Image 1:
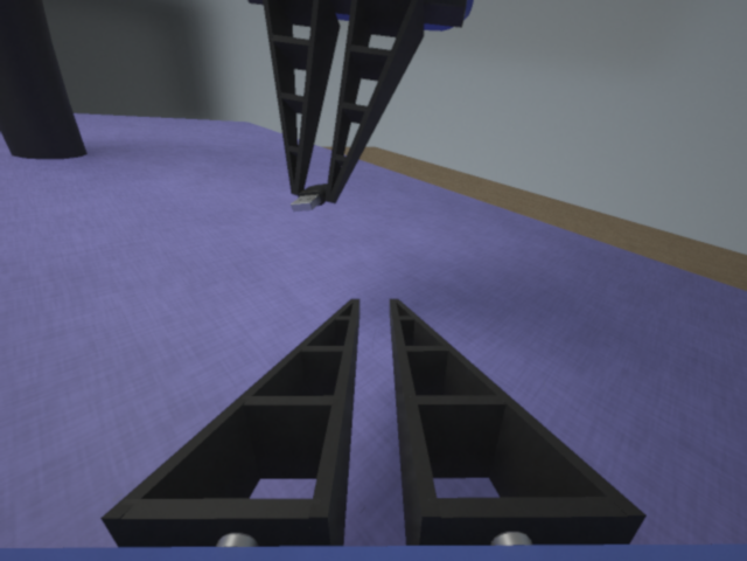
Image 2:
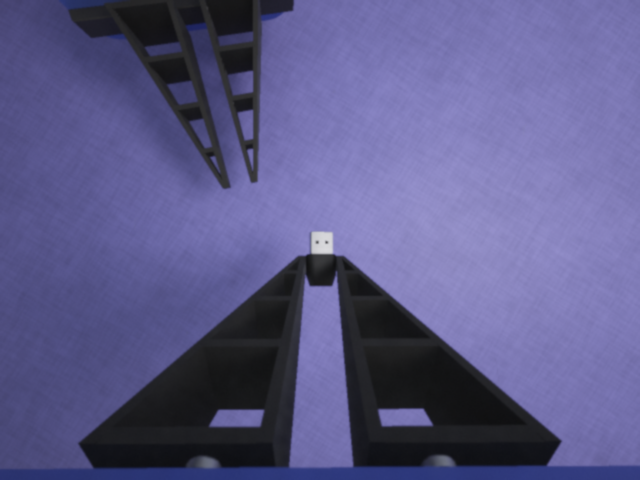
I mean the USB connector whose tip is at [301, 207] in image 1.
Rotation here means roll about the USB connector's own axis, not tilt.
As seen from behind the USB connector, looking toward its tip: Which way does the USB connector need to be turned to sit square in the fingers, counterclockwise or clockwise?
counterclockwise

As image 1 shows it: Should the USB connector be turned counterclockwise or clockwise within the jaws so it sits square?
clockwise
